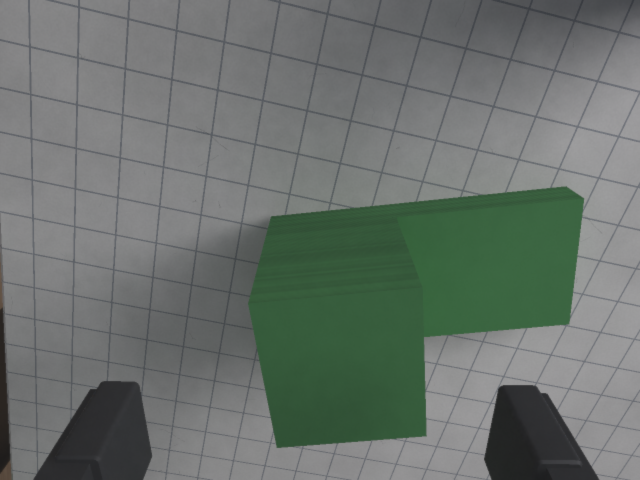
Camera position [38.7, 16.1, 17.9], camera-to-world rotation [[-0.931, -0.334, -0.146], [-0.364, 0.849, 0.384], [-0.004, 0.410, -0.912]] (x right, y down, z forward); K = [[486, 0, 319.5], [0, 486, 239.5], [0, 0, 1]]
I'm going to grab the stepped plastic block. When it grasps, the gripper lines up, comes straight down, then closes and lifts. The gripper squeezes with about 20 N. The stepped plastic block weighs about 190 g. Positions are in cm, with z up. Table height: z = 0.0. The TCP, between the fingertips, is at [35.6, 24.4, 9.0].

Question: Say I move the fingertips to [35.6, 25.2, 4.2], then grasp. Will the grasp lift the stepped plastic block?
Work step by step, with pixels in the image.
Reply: Open fingertips: [186, 330] and [431, 333]
Their height above the table: 4.2 cm
Way in: clear.
The fingers overlap it by 2.4 cm from their tips.
Width at the pads: 4.8 cm
Once gripped, the pads press on it head-on.
Weight: about 190 g
Center of mass: [376, 301], 1.4 cm horizontally from the middle of where it's gripped
The pads can hold that.
Answer: Yes.

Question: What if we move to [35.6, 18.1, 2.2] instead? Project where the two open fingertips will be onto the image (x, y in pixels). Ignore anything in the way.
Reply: [261, 121] and [522, 124]
